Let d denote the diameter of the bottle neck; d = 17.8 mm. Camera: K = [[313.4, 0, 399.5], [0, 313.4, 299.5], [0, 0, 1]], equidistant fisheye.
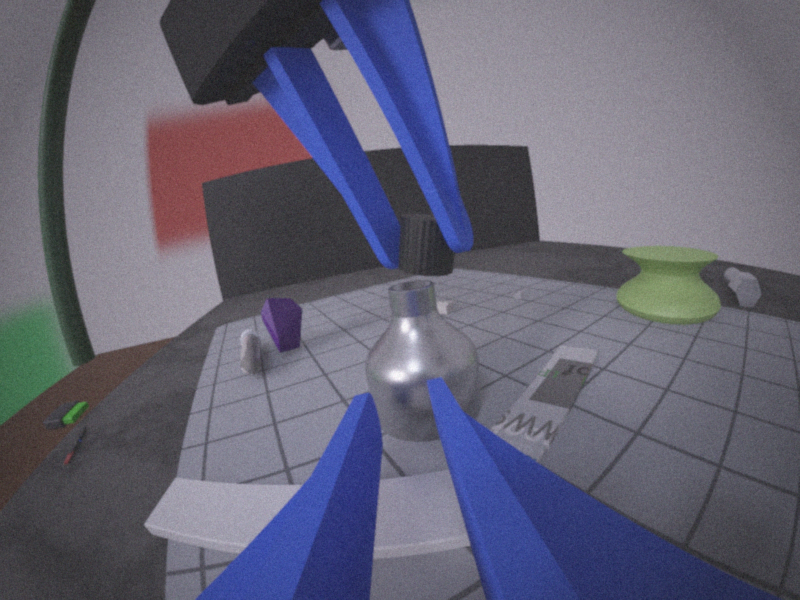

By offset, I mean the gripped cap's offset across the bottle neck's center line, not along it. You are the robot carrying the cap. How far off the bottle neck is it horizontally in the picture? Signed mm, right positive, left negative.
+6.9 mm
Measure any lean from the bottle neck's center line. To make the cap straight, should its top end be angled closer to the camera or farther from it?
It should be angled farther from the camera.
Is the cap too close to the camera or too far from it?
Too far
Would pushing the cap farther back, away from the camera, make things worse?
Yes
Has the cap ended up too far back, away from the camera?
Yes
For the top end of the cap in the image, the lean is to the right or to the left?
right
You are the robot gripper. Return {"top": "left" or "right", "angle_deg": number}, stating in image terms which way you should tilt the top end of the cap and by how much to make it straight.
{"top": "left", "angle_deg": 12}
